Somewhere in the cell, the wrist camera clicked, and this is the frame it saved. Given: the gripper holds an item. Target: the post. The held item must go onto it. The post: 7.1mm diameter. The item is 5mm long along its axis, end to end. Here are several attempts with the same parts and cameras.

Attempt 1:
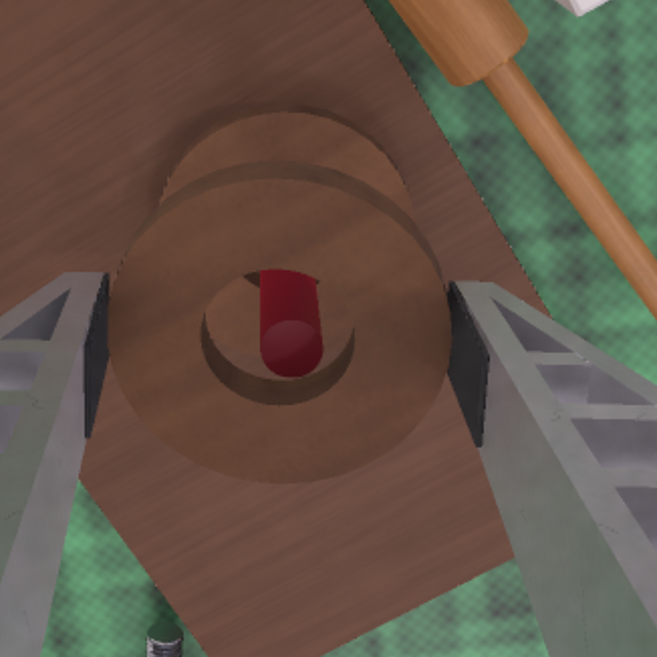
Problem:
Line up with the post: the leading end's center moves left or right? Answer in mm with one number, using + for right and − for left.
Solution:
1

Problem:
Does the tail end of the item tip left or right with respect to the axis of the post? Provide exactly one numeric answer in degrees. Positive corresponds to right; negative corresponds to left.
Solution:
-3

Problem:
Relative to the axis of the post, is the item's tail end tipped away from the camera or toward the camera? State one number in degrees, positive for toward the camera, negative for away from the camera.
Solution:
-5

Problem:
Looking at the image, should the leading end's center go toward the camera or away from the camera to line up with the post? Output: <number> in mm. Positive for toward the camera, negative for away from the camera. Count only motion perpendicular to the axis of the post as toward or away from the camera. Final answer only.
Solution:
-6

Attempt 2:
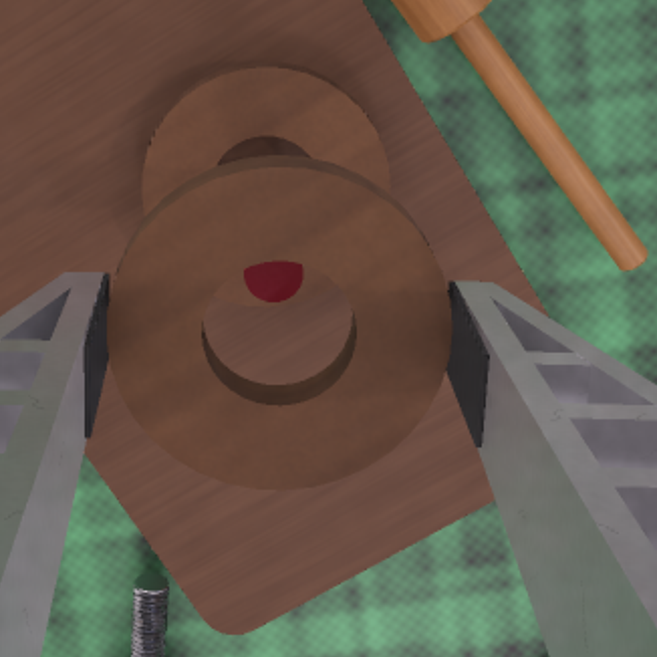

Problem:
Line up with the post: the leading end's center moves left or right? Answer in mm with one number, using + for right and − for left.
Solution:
0

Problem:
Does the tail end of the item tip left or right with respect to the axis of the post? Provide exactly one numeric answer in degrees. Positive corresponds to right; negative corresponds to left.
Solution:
0

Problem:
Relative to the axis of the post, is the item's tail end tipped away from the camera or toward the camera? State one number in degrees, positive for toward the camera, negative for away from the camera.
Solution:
0

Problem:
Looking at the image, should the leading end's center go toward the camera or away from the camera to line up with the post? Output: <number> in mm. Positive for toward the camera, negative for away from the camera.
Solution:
0

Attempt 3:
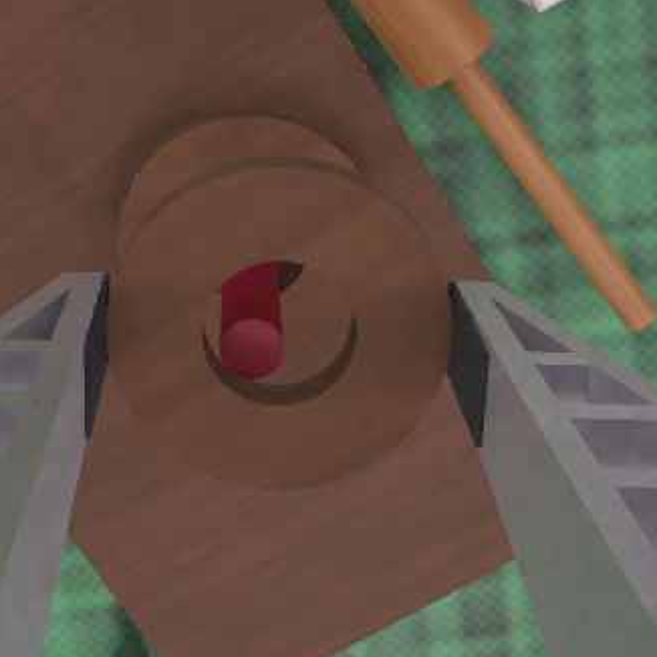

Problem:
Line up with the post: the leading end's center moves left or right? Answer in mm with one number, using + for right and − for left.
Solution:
-3

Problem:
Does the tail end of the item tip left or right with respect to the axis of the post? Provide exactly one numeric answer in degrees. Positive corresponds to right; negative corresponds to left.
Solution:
0

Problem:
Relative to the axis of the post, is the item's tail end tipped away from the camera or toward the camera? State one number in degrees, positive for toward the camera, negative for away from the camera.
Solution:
0

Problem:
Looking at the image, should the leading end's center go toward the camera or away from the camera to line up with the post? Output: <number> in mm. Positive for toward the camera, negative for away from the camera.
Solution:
-4

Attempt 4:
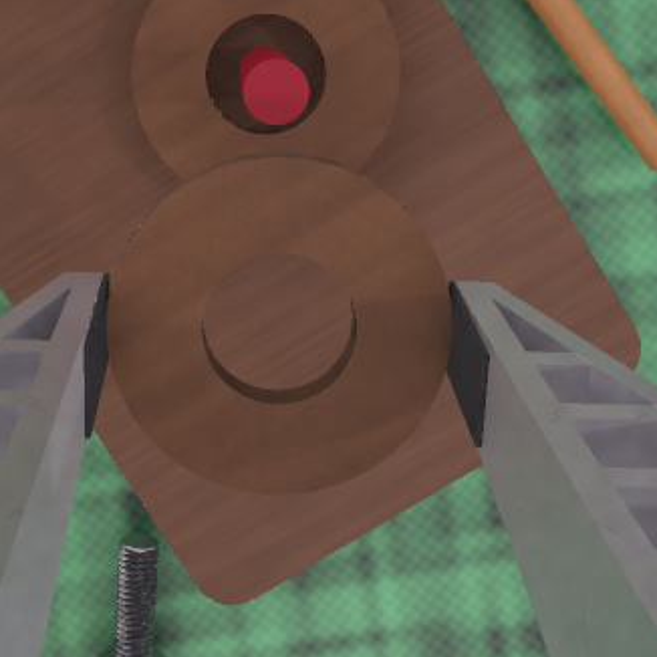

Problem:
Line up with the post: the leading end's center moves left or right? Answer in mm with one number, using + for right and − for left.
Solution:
0

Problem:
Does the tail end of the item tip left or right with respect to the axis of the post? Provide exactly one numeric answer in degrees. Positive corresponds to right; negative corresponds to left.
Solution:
0

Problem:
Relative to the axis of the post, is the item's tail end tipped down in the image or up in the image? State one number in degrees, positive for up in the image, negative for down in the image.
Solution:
0

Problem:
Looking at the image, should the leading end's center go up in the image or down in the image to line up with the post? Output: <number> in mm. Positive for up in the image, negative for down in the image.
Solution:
25

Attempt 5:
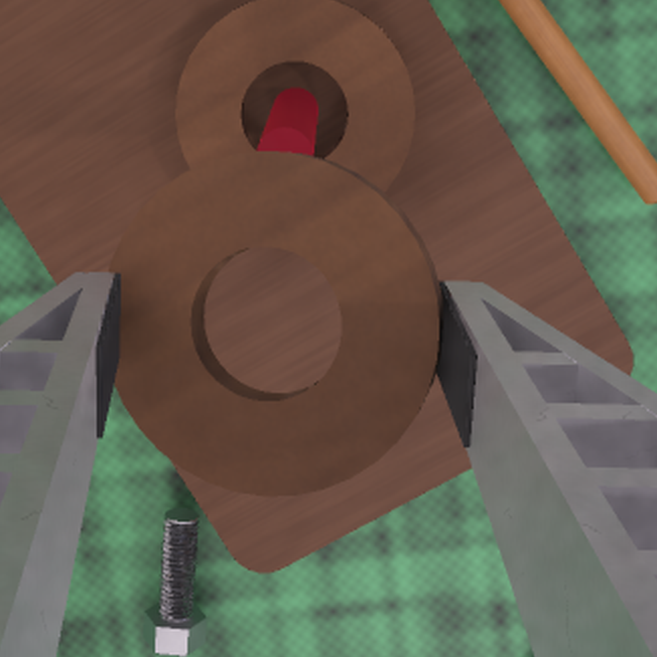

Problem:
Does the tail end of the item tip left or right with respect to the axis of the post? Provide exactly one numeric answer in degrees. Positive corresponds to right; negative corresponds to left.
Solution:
-10

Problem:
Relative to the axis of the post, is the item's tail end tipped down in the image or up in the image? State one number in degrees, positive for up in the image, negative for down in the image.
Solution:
10

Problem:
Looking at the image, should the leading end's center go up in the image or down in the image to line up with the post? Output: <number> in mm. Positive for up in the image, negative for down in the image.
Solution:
14

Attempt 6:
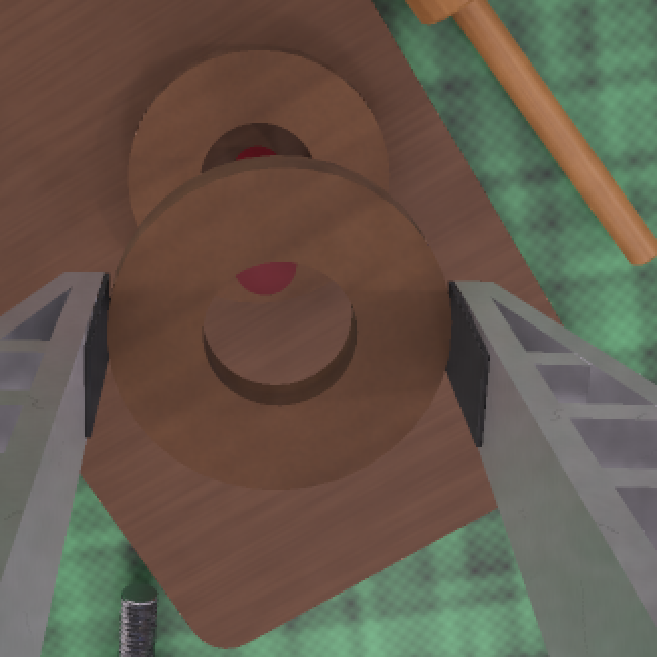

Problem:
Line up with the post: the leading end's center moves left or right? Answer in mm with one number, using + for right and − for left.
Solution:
-1

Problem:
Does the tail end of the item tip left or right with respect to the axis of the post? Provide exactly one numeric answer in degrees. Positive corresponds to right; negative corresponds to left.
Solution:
1

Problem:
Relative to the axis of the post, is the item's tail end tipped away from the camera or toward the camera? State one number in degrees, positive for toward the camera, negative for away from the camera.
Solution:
-1

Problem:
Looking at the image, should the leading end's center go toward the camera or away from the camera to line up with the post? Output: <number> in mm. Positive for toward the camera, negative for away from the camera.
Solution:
4

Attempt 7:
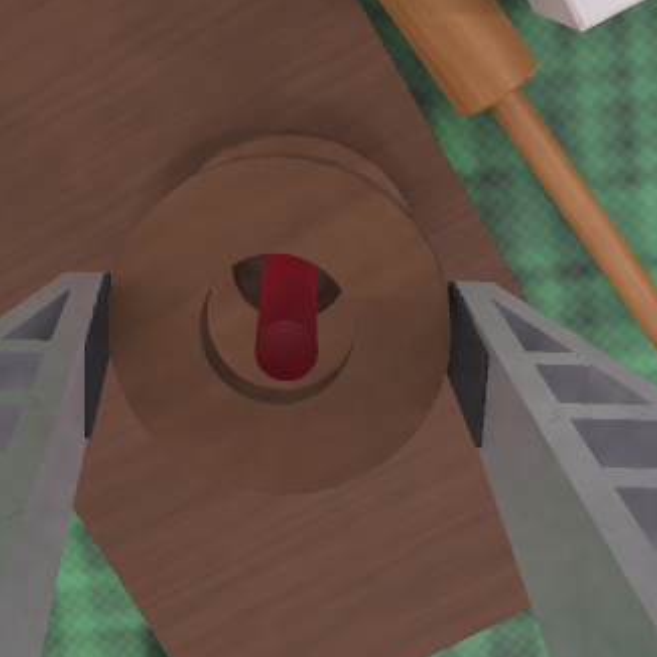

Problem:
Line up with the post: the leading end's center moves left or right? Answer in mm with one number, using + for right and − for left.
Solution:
1

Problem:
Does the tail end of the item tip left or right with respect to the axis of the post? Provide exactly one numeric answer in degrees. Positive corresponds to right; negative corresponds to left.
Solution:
-5

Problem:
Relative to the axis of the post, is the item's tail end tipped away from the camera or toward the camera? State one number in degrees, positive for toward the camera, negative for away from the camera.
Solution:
3

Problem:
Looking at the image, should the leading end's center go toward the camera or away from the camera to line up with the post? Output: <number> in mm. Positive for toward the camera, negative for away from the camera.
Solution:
-5

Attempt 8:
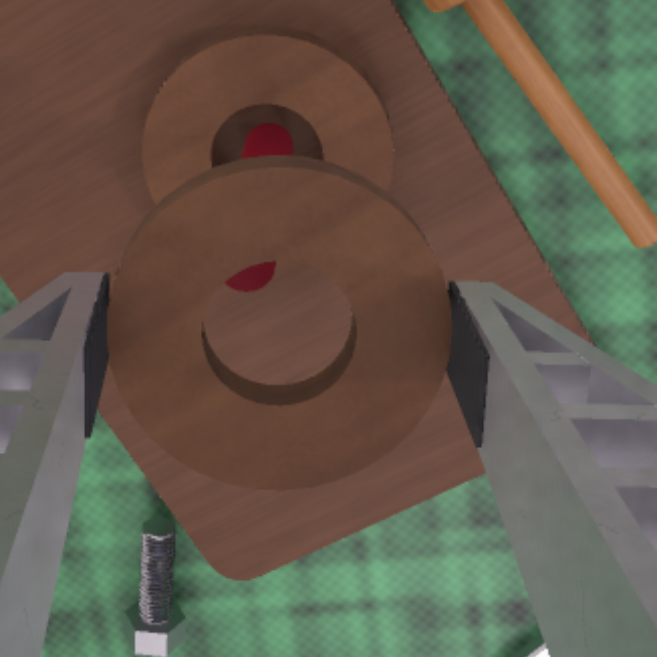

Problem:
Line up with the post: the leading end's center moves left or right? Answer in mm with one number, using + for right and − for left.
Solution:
-5

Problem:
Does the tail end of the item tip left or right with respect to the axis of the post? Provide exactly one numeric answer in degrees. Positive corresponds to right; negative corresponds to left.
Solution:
4

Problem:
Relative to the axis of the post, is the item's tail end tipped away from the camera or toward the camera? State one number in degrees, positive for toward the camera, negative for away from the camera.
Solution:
6
